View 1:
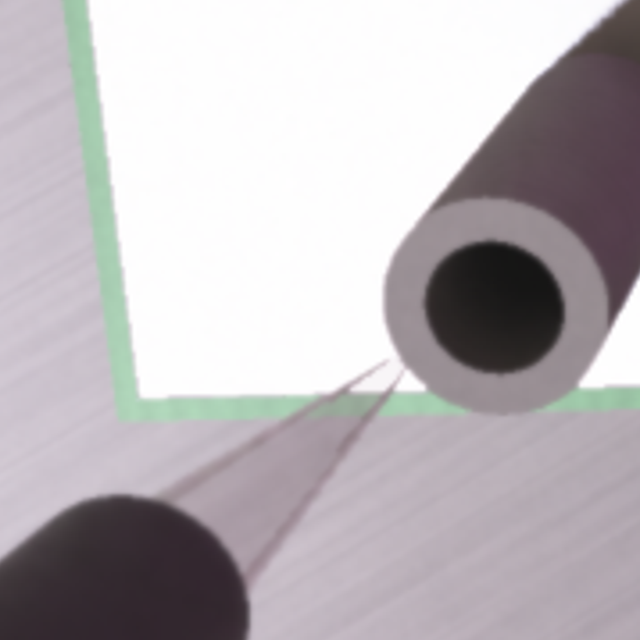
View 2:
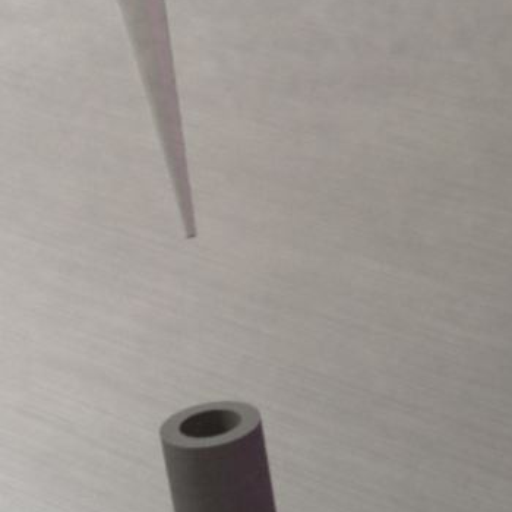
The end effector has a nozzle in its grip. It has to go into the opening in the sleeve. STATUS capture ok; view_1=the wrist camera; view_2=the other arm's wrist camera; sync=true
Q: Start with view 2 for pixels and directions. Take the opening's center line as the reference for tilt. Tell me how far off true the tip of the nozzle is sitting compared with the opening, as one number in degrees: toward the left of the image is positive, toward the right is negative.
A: -2.2°
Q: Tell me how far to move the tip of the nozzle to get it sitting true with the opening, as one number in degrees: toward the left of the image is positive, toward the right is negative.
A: 2.2°
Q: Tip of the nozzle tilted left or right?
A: Right
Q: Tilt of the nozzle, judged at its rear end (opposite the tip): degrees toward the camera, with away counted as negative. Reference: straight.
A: -4.5°
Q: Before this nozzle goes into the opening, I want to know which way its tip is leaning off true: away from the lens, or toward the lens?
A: Toward the lens
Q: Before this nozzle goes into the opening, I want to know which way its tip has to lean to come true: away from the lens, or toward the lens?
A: Away from the lens
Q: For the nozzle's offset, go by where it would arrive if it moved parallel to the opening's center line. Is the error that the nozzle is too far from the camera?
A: Yes
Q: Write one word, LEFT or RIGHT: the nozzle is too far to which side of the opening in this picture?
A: RIGHT
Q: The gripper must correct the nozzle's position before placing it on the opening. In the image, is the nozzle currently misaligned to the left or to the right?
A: To the right
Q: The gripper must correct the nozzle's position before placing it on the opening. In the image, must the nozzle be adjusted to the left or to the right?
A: To the left
